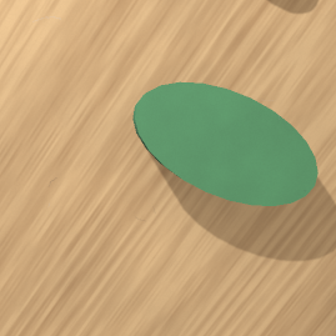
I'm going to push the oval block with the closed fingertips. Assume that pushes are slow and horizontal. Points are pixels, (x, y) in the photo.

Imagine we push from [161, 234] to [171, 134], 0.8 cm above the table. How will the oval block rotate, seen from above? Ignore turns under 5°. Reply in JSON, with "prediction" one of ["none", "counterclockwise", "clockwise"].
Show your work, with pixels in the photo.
In the photo, it goes mostly up.
The center of mass is at [223, 145].
The push's line passes left of the center of mass.
Pushing up, left of the center of mass, turns it clockwise.
Answer: {"prediction": "clockwise"}
